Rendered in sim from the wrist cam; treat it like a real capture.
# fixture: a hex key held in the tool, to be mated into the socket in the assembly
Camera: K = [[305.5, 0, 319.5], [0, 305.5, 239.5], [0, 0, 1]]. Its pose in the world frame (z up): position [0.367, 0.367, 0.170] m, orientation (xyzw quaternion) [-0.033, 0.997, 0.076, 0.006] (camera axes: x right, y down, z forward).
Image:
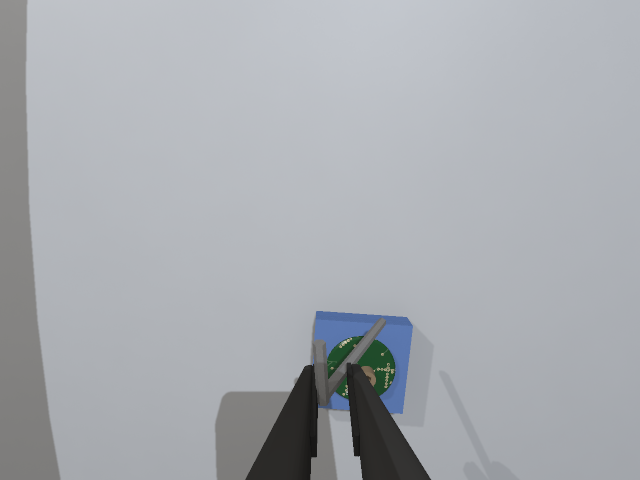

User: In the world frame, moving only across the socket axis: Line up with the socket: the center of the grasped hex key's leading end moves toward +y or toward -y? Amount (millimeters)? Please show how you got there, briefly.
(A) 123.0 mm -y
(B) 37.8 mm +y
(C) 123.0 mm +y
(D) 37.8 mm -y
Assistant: Move to the right ≈ -15.9 mm, along [-0.93, -0.36, 0.00]
Move further from the camera ≈ 34.5 mm, along [-0.36, 0.93, 0.00]
y: -15.9 × -0.36 + 34.5 × 0.93 = 37.8 mm
Answer: B
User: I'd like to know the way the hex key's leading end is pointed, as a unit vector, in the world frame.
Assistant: [-0.50, -0.12, -0.86]
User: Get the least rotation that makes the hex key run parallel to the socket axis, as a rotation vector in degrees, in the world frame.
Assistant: [8, -30, 0]
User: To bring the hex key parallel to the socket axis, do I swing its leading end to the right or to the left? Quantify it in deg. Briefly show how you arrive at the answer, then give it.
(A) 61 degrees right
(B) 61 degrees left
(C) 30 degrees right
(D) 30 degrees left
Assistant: Leading end at [382, 321]
50 mm back along its center line: [331, 386]
If it were straight, that would be at [412, 387]
The difference has a component of 77.8 px to the left
At about 3.07 px/mm, that's 77.8 / 3.07 = 25.3 mm
Its tail end leans asin(25.3 / 50) = 30° that way, so its leading end points to the right
Answer: D
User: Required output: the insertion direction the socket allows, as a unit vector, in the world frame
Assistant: [0.00, 0.00, -1.00]
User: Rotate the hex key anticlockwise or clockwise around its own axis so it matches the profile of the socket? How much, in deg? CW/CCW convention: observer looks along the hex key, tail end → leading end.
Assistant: Unclear from this view: somewhere between 11 degrees clockwise and 22 degrees anticlockwise. I'd look again from closer, or from another side.
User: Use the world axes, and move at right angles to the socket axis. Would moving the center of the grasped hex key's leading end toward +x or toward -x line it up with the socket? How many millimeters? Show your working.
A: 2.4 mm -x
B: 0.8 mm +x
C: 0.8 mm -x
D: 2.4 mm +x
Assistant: Move to the right ≈ -15.9 mm, along [-0.93, -0.36, 0.00]
Move further from the camera ≈ 34.5 mm, along [-0.36, 0.93, 0.00]
x: -15.9 × -0.93 + 34.5 × -0.36 = 2.4 mm
Answer: D
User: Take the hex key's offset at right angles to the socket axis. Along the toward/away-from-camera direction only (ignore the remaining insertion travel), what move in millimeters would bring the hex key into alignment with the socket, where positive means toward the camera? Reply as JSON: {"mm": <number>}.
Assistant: {"mm": -34.5}
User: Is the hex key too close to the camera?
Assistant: Yes.
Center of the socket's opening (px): [367, 380]
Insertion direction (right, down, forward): [0.02, -0.15, 0.99]
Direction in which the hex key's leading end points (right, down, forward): [0.52, -0.22, 0.83]
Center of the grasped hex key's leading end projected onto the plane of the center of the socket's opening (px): [378, 312]
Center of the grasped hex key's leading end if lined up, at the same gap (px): [370, 393]
